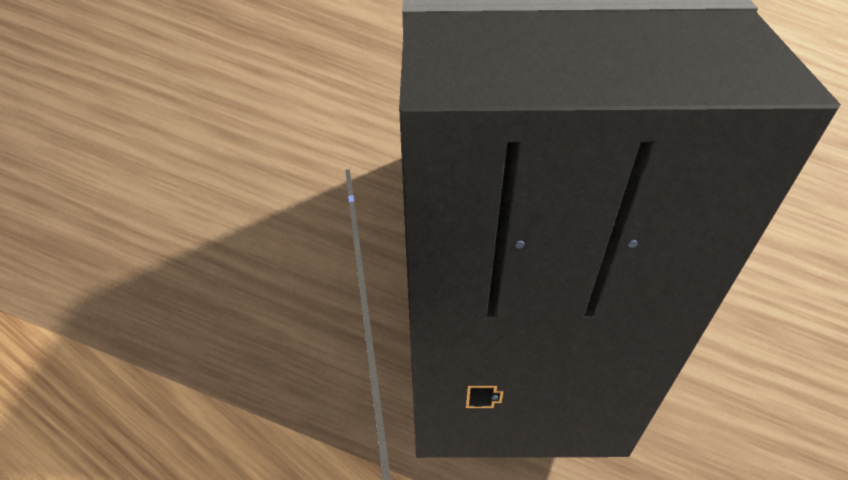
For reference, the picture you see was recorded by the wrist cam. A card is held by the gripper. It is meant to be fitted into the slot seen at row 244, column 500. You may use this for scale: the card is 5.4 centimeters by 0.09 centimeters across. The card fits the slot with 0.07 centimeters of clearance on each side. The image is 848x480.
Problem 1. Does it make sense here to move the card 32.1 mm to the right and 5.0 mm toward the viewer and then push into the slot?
No. Swing the card's tail end 10 degrees to the left and 4 degrees away from the viewer, pivoting on its tip. Then make that move, and slide it straight in.
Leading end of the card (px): (358, 265)
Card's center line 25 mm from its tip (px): (369, 354)
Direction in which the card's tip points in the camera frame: [-0.17, -0.66, 0.73]
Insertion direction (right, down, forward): [0.00, -0.72, 0.69]
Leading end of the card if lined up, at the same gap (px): (501, 250)
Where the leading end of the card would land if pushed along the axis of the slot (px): (359, 259)
